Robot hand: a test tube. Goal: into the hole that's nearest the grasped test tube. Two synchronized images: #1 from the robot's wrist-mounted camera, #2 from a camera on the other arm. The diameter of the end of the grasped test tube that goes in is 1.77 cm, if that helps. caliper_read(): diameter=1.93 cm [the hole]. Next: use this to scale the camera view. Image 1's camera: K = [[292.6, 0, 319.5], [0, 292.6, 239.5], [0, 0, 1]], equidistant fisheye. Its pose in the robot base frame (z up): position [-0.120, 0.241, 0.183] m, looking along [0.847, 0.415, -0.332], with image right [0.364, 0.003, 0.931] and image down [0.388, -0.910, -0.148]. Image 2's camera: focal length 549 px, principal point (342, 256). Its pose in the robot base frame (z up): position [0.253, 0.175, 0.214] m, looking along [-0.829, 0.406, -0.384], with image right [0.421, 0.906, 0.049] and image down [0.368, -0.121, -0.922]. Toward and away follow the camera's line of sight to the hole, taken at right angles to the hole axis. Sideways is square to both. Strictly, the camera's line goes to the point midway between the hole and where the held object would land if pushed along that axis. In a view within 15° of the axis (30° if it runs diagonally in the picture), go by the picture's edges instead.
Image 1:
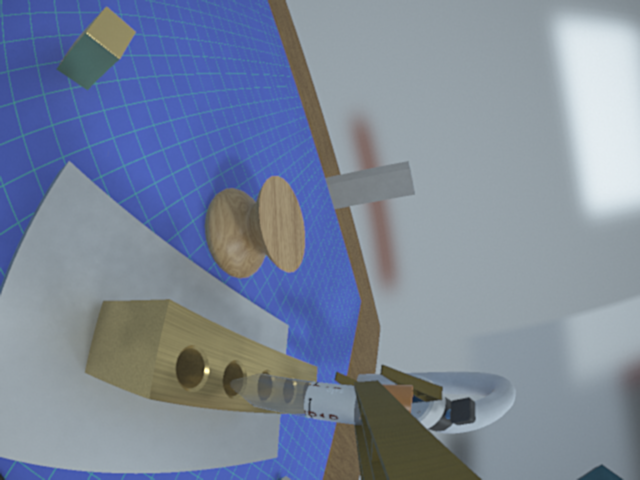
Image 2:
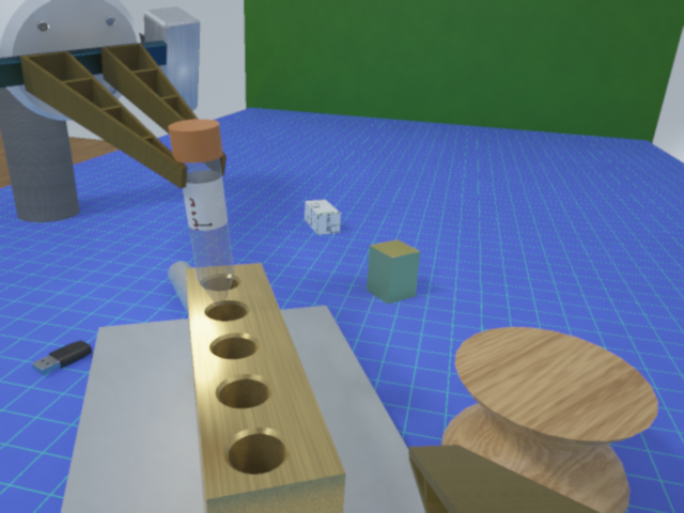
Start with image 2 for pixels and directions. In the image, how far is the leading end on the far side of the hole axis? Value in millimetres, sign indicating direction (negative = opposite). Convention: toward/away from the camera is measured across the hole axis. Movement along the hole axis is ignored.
4
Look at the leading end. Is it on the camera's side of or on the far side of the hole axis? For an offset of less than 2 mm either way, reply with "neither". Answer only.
far side
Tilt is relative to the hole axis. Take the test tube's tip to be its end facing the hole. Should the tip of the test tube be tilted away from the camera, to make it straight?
No
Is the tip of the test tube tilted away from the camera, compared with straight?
Yes
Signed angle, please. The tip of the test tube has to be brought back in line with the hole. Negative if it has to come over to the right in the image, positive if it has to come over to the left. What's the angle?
5°
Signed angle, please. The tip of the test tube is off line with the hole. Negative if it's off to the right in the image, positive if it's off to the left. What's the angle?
-5°
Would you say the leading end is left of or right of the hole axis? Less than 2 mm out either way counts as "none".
left
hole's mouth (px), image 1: (235, 379)
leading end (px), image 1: (232, 384)
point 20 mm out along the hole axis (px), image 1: (266, 382)
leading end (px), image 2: (220, 303)
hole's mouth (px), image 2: (226, 310)
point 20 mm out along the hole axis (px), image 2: (225, 273)
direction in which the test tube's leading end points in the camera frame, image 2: [0.02, 0.89, 0.46]
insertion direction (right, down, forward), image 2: [-0.05, 0.92, 0.38]
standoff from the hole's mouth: 2 mm
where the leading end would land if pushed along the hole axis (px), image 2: (220, 306)
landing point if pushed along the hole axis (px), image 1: (230, 383)
